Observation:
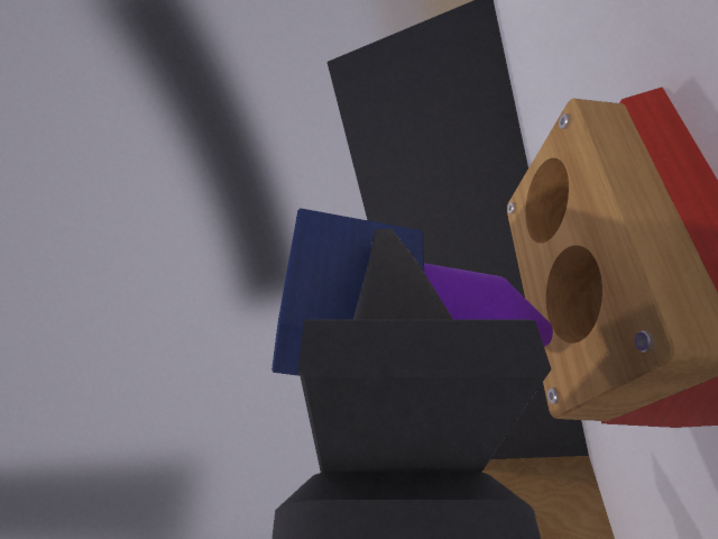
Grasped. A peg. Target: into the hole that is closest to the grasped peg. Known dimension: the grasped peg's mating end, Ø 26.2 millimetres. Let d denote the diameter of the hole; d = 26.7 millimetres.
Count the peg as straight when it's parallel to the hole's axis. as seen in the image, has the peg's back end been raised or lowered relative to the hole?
it's been raised.

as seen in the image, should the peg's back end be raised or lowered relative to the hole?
it should be lowered.

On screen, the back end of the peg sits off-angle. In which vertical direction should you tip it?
Down

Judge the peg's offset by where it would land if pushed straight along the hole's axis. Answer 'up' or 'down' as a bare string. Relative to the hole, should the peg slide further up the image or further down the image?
up

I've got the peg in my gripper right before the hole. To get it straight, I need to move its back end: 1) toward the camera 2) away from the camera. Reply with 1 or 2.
2

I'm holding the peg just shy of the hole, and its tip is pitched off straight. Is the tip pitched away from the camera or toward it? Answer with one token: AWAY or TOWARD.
AWAY

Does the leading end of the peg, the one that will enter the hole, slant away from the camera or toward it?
away
